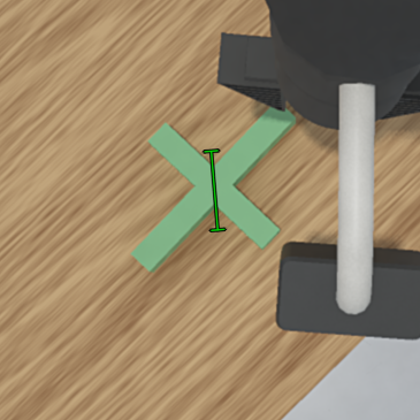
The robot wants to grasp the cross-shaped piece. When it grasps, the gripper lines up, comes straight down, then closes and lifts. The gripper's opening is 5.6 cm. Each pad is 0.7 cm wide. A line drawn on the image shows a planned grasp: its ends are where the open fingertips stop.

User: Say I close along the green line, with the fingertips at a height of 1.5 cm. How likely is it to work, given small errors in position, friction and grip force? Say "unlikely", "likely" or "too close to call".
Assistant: likely
